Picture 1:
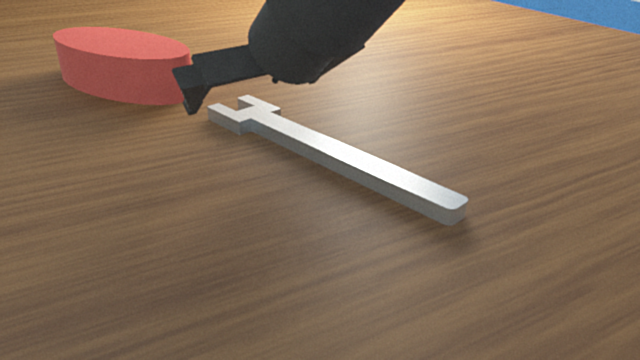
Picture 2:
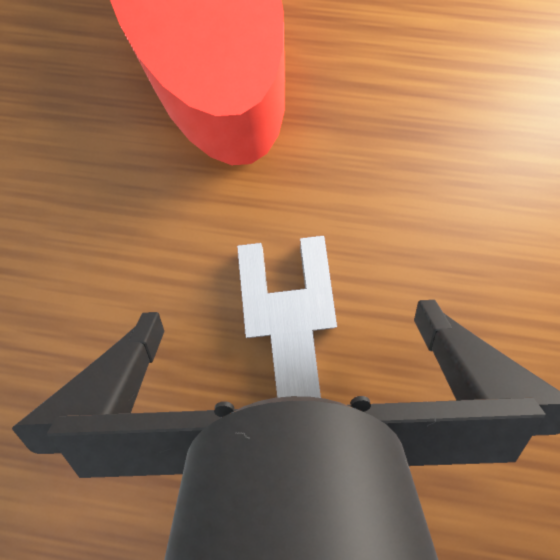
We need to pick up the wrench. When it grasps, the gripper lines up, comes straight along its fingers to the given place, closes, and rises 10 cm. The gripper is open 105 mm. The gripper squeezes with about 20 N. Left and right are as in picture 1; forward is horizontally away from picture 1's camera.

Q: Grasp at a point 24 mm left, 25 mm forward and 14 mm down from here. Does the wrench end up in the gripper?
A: No.
